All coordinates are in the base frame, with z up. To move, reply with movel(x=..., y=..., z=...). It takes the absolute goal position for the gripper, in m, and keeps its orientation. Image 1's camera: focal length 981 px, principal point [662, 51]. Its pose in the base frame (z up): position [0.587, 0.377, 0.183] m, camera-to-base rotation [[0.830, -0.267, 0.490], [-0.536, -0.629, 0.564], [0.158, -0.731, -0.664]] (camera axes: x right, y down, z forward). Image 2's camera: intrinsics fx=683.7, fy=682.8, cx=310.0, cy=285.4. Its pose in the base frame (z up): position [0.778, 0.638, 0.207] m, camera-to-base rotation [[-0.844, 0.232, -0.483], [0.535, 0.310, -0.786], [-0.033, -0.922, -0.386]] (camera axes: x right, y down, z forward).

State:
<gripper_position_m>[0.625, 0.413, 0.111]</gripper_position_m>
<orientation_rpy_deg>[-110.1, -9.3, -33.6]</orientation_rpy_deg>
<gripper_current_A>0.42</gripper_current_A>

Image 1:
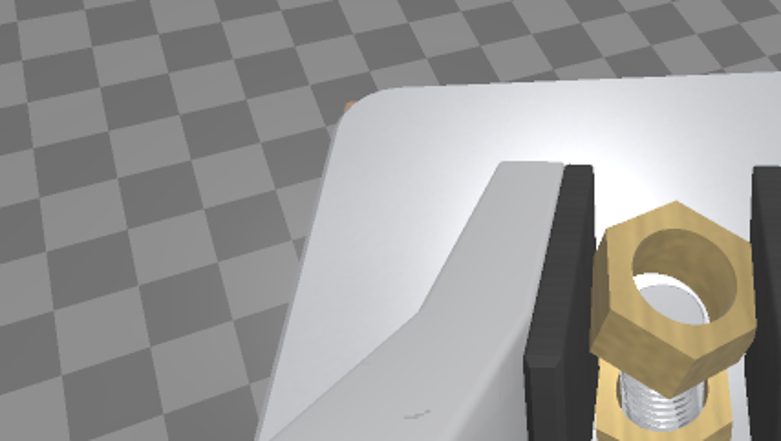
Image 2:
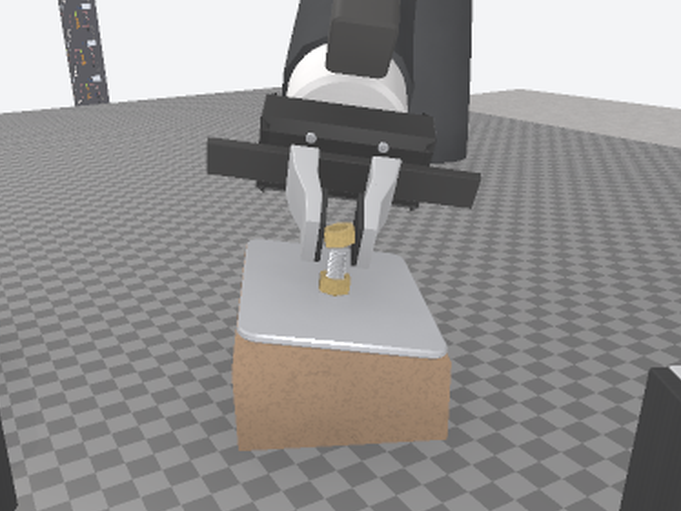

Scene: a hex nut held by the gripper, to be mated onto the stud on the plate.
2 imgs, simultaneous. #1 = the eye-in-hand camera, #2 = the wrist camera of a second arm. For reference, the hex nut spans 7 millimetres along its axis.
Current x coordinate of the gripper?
0.625 m
